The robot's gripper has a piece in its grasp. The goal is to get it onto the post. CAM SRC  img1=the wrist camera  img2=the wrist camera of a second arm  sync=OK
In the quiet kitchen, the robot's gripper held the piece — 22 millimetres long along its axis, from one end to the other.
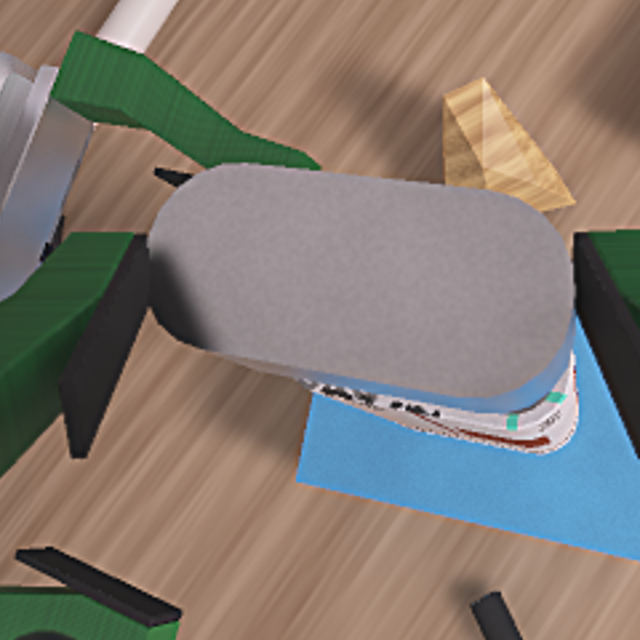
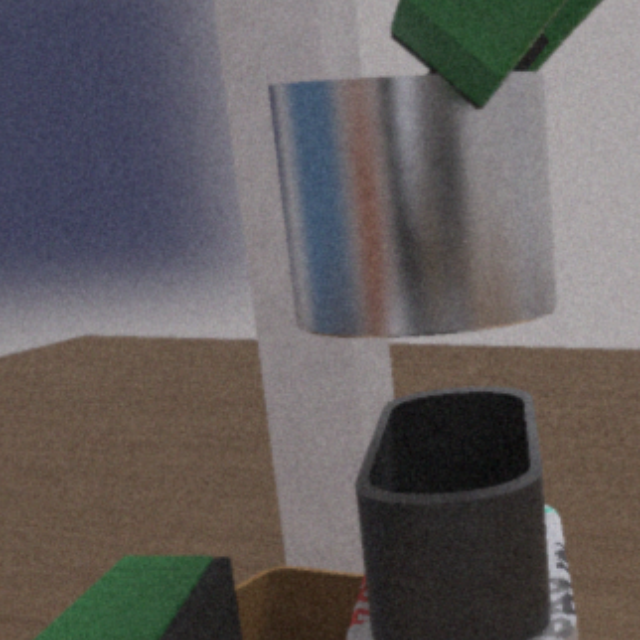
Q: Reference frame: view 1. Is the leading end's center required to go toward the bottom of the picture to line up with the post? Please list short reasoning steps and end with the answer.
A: Leading end at (381, 305), post at (402, 328)
Gap along the axis ≈ 16.9 mm
Pushed straight on, it lands at (402, 325)
Its miss has a component of 3.7 px toward the top of the picture
Scale that way ≈ 5.92 px/mm
Offset = 3.7 / 5.92 = 0.6 mm
So: yes
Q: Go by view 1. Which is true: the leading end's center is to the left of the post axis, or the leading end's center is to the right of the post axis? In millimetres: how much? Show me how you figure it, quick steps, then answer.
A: Leading end at (381, 305), post at (402, 328)
Gap along the axis ≈ 16.9 mm
Pushed straight on, it lands at (402, 325)
Its miss has a component of 0.6 px to the right
Scale that way ≈ 5.81 px/mm
Offset = 0.6 / 5.81 = 0.1 mm
So: right, 0.1 mm
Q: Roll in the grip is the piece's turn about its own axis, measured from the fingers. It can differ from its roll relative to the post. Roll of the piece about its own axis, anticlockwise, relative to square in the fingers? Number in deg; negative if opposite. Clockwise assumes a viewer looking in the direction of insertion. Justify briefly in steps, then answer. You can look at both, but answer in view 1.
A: Across its leading end, its midline runs from (365, 391) to (396, 224)
Square in the fingers, that would run from (382, 393) to (380, 223)
So it's rolled about 12° clockwise
So: -12
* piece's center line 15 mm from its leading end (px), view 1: (357, 283)
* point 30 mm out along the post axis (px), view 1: (360, 290)
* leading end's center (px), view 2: (436, 291)
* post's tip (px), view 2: (454, 435)
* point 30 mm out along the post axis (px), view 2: (431, 172)
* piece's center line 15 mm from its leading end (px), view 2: (424, 154)
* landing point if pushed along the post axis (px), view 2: (448, 435)
